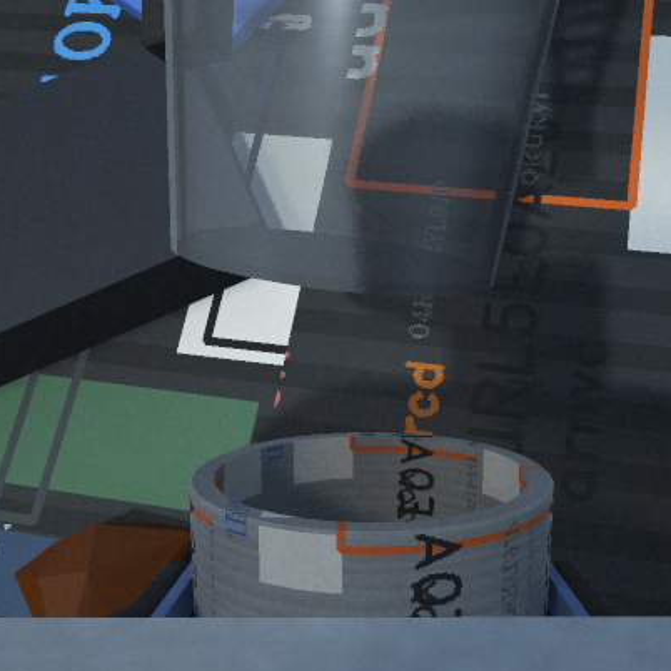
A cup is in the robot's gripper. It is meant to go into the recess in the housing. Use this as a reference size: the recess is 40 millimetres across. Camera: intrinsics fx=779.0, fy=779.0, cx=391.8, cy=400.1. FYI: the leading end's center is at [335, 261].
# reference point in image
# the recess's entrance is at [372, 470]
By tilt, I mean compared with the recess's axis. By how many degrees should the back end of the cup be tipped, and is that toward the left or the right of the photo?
6°, toward the left.
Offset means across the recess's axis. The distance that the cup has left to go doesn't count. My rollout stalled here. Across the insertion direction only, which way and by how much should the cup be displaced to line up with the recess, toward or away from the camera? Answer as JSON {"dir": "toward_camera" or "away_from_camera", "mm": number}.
{"dir": "away_from_camera", "mm": 7}
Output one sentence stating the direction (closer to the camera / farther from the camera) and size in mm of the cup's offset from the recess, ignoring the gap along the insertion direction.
The cup is 7 mm closer to the camera.
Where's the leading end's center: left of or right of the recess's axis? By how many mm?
5 mm left
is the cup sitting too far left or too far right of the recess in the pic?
too far left
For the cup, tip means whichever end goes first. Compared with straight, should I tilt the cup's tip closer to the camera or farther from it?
Closer to the camera.
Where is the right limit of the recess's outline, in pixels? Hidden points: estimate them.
[525, 470]
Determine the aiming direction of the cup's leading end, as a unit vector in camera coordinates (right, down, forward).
[-0.13, 0.94, 0.31]
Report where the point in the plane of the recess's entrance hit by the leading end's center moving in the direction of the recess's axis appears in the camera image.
[336, 486]
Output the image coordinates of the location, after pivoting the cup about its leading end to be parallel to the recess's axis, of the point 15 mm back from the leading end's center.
[334, 122]
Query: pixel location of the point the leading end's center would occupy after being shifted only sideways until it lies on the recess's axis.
[373, 261]
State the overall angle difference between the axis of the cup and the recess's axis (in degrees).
10
